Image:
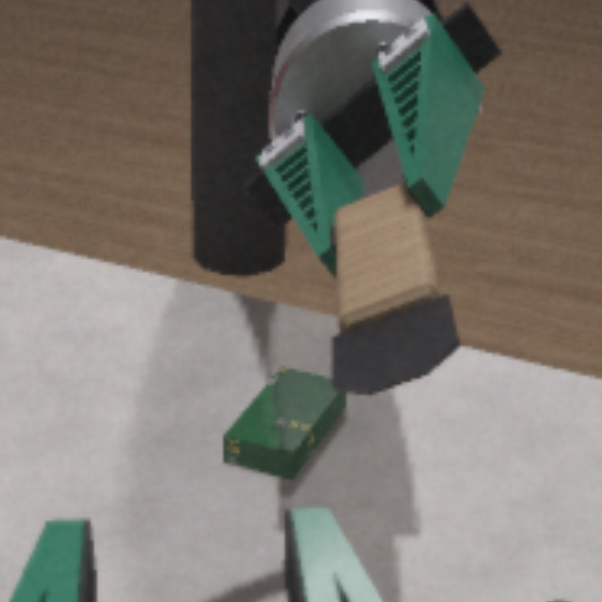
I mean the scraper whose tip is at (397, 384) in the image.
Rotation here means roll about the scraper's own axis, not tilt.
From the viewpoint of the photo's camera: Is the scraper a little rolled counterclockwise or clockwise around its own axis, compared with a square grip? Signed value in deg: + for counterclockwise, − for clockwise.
-17
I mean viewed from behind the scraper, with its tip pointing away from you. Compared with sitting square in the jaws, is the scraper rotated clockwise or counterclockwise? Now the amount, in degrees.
Counterclockwise, 17°
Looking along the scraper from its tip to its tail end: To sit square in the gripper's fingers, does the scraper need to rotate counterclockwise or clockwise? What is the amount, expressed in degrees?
Counterclockwise, 17°
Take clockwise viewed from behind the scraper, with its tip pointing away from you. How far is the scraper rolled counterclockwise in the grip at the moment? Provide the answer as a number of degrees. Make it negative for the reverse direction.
17
